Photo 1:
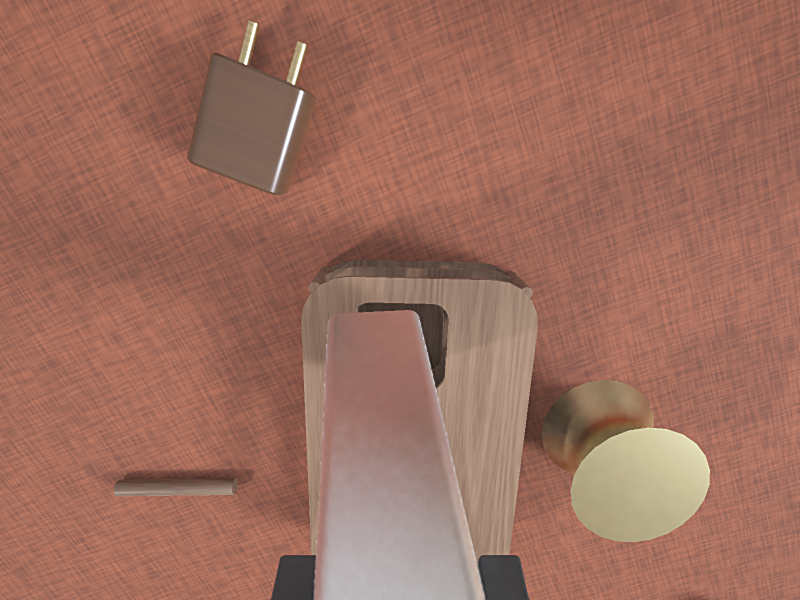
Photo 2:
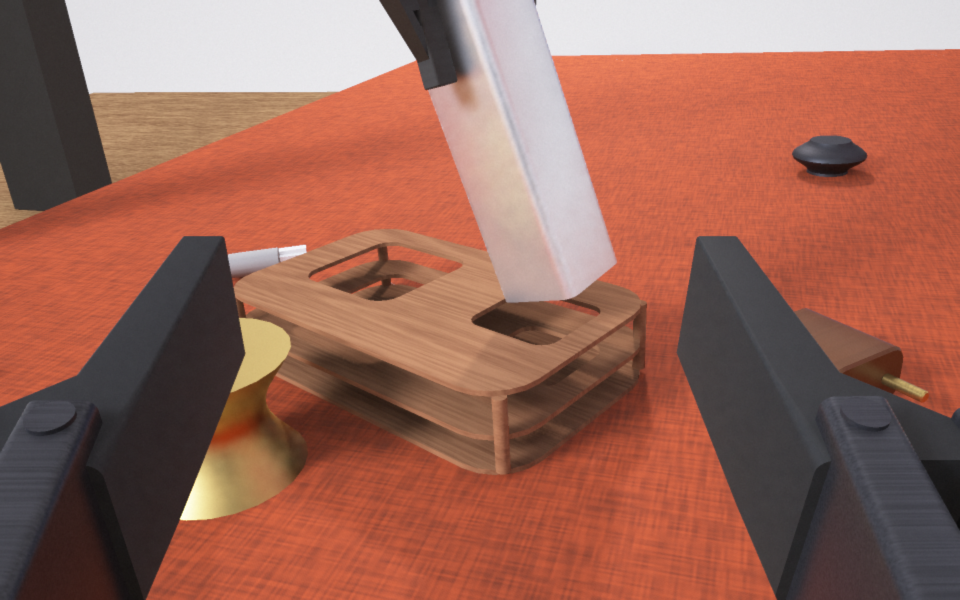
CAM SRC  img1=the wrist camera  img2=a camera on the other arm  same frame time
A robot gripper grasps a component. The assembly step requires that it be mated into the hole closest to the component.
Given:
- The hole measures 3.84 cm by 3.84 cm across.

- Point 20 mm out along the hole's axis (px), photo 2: (534, 265)
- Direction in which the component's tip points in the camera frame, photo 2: [0.34, 0.89, 0.29]
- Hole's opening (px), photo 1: (400, 347)
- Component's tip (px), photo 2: (561, 281)
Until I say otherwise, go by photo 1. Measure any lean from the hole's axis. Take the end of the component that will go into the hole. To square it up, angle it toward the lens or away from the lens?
Away from the lens
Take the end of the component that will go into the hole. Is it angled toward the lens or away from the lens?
Toward the lens
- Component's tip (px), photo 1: (374, 347)
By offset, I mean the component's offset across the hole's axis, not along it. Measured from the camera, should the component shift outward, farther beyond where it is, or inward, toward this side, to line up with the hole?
Outward
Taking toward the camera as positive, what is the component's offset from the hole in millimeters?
4 mm
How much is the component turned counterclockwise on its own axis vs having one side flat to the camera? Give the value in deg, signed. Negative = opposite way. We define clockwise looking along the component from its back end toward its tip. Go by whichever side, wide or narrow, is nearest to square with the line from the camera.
-3
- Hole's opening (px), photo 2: (535, 315)
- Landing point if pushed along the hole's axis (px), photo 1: (376, 336)
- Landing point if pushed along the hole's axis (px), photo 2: (561, 308)
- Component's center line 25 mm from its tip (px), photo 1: (378, 395)
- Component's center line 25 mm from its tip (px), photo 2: (539, 219)
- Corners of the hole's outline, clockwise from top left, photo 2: (463, 321), (527, 286), (607, 309), (545, 348)
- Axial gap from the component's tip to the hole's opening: 11 mm
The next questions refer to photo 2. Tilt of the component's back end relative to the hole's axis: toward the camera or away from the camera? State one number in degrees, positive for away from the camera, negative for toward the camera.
5
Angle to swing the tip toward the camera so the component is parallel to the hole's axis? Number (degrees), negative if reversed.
-5
